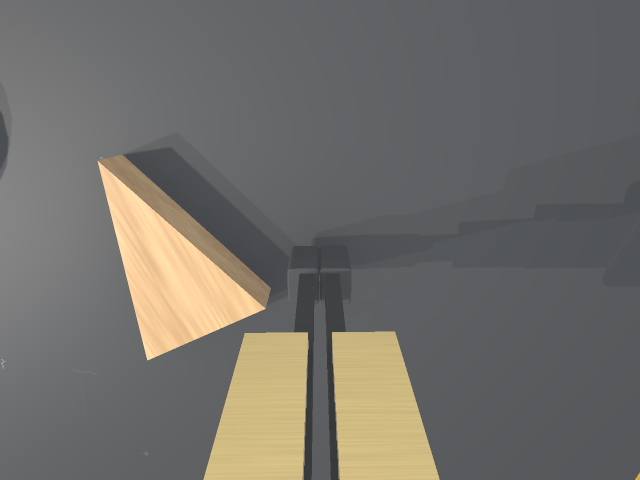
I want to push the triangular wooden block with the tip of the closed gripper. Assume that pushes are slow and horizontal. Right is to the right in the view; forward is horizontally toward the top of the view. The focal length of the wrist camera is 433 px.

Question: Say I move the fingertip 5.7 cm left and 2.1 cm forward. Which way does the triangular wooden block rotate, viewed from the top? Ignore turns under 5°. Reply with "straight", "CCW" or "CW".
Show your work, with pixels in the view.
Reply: The push goes from (319, 261) to (158, 205).
In the view, it goes mostly left.
The center of mass is at (180, 272).
The push's line passes above the center of mass.
Pushing left, above the center of mass, turns it counterclockwise.
Answer: CCW
